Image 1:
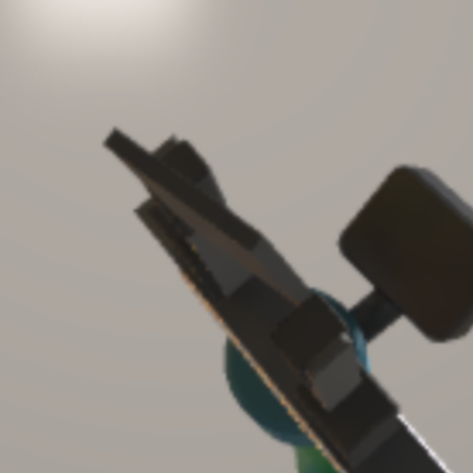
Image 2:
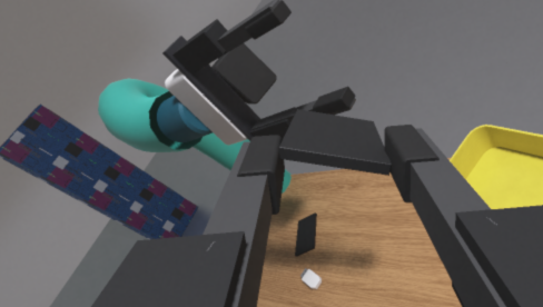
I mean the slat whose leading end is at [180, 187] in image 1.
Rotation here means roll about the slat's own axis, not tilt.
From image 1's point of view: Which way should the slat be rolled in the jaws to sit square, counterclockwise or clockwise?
Clockwise
